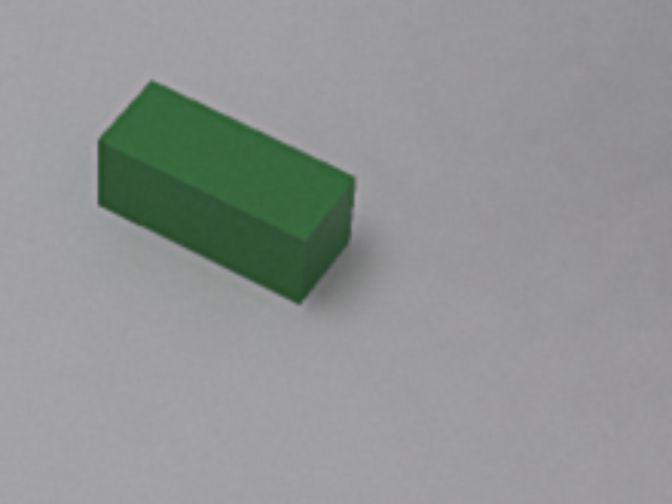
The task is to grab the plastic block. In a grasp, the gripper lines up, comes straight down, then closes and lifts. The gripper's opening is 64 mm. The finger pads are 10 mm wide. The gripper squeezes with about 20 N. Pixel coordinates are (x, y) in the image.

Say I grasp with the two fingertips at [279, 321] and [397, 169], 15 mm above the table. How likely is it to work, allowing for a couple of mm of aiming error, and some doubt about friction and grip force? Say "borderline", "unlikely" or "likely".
borderline
